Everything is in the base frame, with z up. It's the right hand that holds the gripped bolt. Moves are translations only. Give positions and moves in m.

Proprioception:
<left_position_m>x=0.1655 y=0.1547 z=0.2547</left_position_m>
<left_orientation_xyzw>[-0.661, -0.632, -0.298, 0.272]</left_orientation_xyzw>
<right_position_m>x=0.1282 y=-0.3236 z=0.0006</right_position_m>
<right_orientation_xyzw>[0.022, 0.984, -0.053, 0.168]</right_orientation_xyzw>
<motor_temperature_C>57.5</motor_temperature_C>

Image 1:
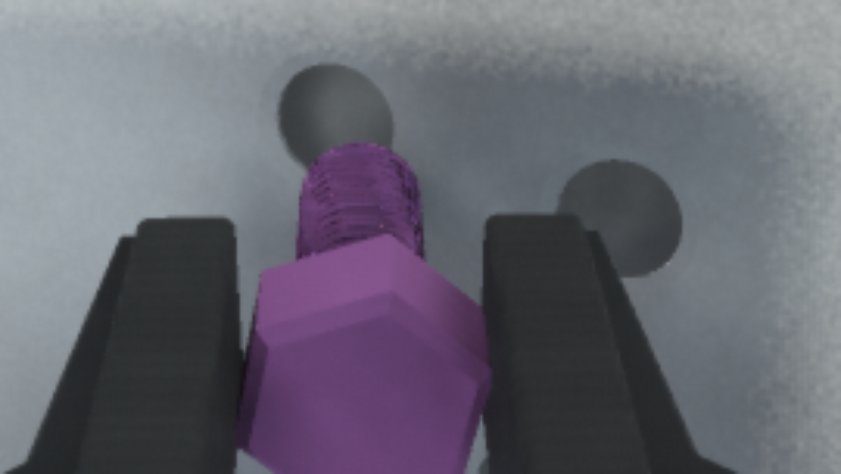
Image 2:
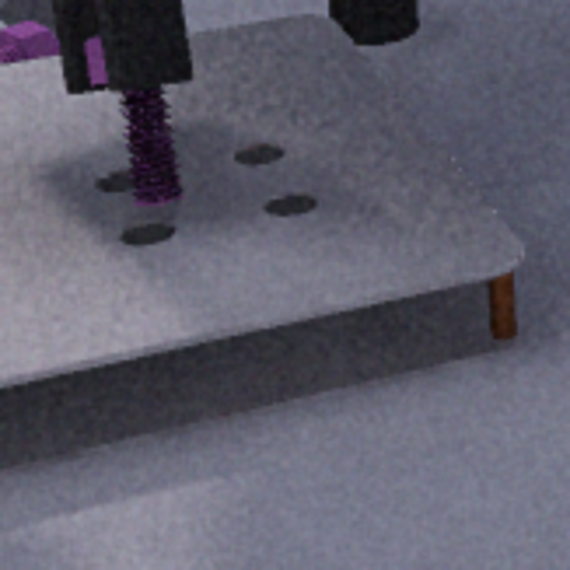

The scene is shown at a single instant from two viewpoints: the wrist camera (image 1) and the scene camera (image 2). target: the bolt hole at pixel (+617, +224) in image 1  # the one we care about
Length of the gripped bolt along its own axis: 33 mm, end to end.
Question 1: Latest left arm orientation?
[-0.661, -0.632, -0.298, 0.272]
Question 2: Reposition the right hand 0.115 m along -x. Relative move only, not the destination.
x=-0.1150 y=0.0000 z=0.0000
